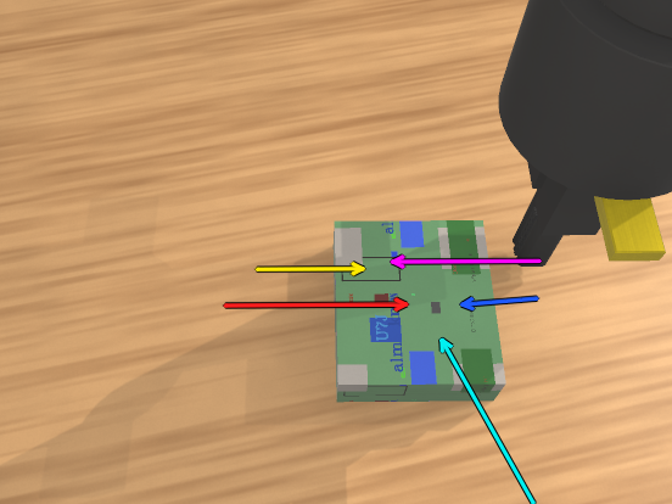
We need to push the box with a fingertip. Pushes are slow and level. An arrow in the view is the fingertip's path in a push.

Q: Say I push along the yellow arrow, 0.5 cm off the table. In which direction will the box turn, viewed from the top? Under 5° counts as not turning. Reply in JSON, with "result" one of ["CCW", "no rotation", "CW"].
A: {"result": "CW"}
